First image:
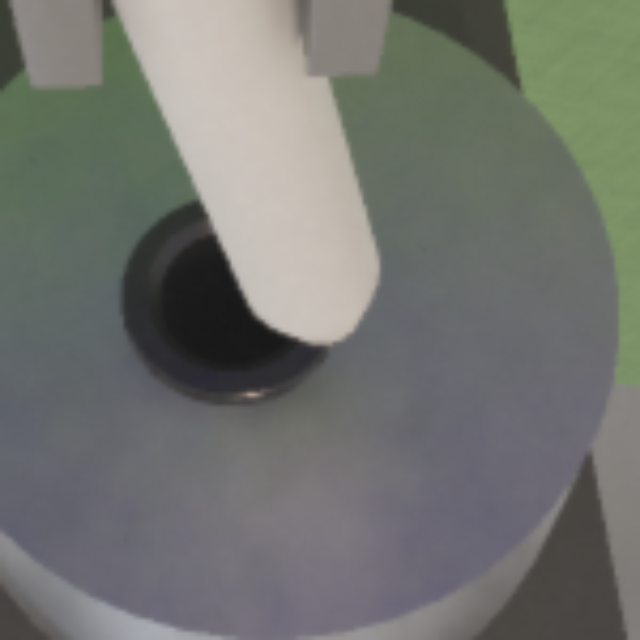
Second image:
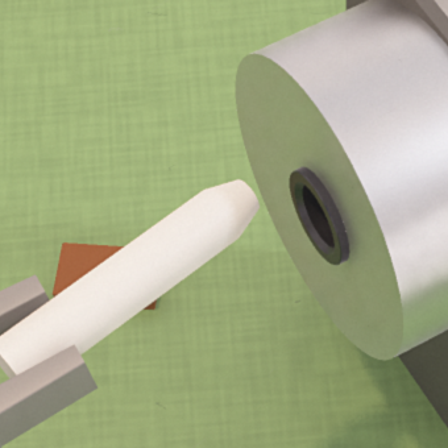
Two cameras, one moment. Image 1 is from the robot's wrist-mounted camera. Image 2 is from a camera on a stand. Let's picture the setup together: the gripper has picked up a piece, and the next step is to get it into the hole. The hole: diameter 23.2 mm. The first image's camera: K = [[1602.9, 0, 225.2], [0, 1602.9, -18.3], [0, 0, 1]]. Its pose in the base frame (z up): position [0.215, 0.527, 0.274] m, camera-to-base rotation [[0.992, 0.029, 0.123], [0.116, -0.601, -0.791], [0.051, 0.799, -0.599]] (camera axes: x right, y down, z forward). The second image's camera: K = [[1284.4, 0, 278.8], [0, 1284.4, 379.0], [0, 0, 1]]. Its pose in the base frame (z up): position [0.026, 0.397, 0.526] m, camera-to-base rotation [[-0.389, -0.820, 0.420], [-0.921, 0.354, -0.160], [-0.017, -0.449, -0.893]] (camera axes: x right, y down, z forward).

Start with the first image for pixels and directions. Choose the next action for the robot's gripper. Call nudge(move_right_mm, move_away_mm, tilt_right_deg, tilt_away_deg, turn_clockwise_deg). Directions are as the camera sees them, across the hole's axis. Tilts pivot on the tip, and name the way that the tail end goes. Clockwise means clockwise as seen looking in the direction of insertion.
nudge(-13.8, 10.3, 12, 1, 0)
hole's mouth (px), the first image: (232, 291)
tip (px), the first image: (322, 305)
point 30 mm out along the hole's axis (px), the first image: (232, 197)
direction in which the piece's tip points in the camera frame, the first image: [0.20, 0.58, 0.79]
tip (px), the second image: (247, 194)
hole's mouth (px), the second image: (314, 218)
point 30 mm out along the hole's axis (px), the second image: (236, 256)
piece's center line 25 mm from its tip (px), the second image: (189, 237)
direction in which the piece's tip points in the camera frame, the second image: [0.75, -0.59, 0.28]
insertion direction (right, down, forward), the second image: [0.87, -0.45, 0.21]
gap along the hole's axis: 0.018 m
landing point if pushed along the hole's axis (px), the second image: (295, 172)
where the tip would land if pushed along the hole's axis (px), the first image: (316, 357)

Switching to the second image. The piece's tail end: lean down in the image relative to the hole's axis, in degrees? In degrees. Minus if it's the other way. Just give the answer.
+10

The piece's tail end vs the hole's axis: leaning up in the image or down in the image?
down

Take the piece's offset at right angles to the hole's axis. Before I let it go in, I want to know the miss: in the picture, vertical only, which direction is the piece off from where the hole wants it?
Up

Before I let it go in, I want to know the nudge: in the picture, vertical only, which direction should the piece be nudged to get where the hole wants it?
Down

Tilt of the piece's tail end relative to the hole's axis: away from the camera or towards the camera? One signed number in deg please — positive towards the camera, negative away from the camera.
+6
